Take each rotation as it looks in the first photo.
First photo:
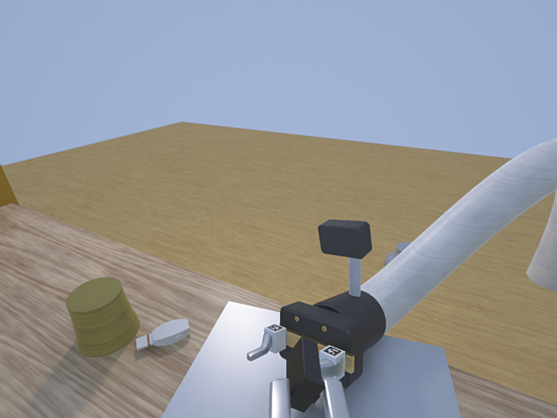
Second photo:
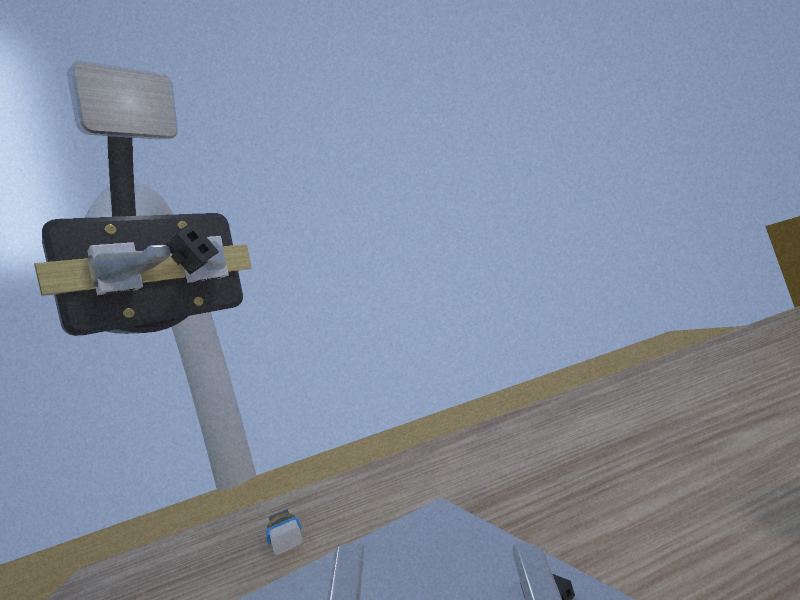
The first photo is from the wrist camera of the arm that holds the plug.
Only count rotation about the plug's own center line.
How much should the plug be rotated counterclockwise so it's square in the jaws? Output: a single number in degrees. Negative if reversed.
28
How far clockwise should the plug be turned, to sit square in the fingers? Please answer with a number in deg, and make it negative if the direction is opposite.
-28
